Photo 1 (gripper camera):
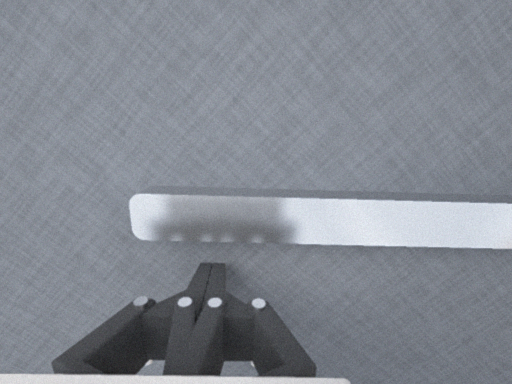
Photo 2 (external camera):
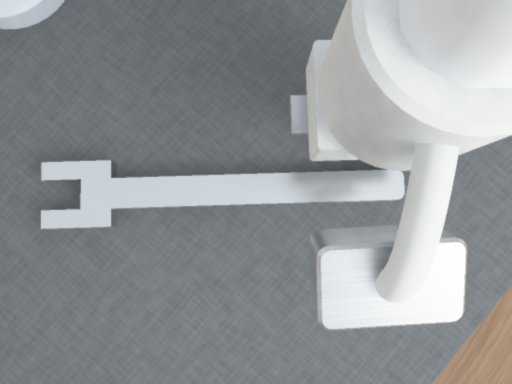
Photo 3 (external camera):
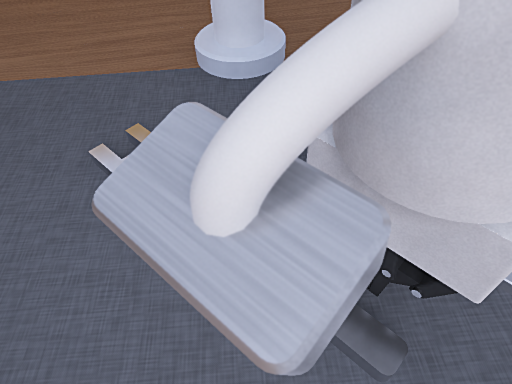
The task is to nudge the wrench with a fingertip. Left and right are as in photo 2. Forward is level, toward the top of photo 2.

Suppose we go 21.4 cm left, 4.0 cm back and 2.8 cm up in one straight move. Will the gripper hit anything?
No.
